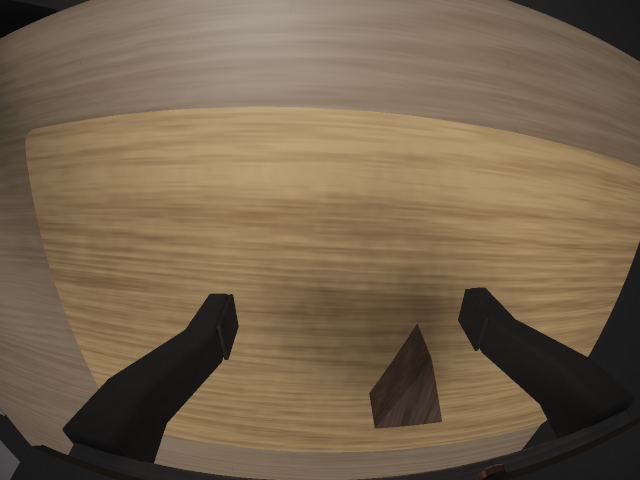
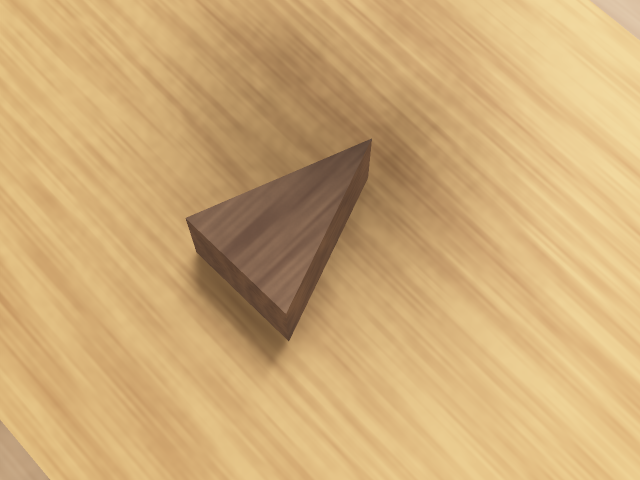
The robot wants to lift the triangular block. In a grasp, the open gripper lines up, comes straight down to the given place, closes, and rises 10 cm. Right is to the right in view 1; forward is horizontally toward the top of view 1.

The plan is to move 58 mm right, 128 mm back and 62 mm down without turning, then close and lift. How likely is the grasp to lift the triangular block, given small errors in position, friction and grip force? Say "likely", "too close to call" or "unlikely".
likely

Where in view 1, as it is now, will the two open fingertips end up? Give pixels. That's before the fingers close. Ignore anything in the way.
(365, 405) and (461, 395)

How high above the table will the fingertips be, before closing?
30 mm

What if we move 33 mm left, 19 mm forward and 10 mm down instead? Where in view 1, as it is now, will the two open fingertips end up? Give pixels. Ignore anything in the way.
(144, 241) and (362, 239)

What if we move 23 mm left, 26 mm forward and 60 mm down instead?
(211, 184) and (369, 180)
